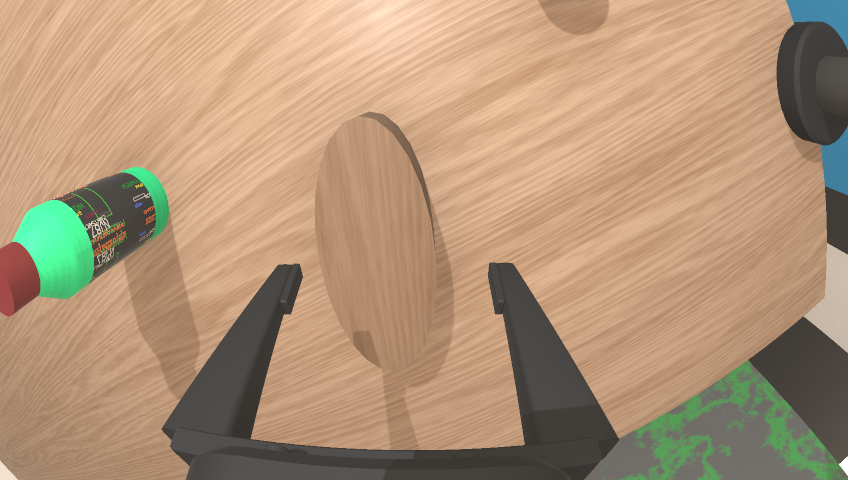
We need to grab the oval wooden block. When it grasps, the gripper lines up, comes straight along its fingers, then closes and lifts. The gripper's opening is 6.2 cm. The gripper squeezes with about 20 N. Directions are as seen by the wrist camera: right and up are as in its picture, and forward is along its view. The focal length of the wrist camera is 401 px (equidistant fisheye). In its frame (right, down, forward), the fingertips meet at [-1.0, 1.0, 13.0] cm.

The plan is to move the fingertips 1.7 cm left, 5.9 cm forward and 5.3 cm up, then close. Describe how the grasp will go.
It's held firmly, and lifts cleanly.
